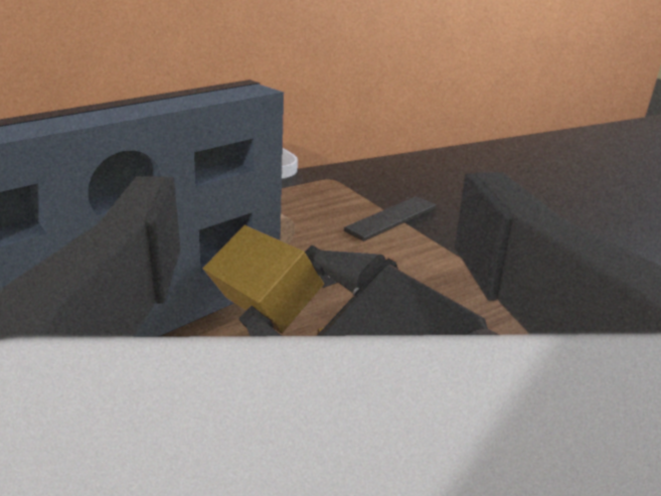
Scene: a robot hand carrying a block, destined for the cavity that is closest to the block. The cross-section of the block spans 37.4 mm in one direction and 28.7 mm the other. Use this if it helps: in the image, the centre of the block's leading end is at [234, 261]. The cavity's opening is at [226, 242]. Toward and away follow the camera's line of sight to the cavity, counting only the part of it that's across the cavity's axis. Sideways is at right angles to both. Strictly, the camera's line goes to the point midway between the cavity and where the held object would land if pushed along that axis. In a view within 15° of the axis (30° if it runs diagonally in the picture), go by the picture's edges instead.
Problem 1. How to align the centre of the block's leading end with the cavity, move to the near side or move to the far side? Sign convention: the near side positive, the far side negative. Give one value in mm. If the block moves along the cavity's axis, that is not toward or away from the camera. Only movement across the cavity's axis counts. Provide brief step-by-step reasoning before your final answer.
Tip at [234, 261], cavity at [226, 242]
Gap along the axis ≈ 8.7 mm
Pushed straight in, it lands at [227, 255]
Its miss has a component of 7.8 px to the far side
Scale that way ≈ 1.13 px/mm
Offset = 7.8 / 1.13 = 6.9 mm
Final answer: 6.9

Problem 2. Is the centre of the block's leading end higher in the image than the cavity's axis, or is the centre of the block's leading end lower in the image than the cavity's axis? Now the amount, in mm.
Lower, 6.3 mm

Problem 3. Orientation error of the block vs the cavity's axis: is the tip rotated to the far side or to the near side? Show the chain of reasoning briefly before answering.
Tip at [234, 261]
50 mm back along its center line: [284, 288]
If it were straight, that would be at [285, 300]
The difference has a component of 6.4 px to the near side
At about 1.13 px/mm, that's 6.4 / 1.13 = 5.7 mm
Its back end leans asin(5.7 / 50) = 7° that way, so its tip points to the far side
Final answer: Far side

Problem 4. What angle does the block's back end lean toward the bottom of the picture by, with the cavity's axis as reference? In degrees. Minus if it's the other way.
-6

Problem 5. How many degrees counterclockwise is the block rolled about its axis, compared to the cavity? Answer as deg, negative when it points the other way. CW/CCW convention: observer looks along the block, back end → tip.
29

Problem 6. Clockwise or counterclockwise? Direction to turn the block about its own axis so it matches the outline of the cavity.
Clockwise
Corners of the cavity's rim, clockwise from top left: [198, 230], [252, 212], [252, 253], [200, 273]
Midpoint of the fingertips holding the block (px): [278, 283]
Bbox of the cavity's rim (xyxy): [198, 212, 252, 273]
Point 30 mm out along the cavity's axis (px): [255, 263]
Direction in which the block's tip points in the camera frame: [-0.60, -0.18, 0.78]
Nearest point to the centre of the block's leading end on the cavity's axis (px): [234, 248]
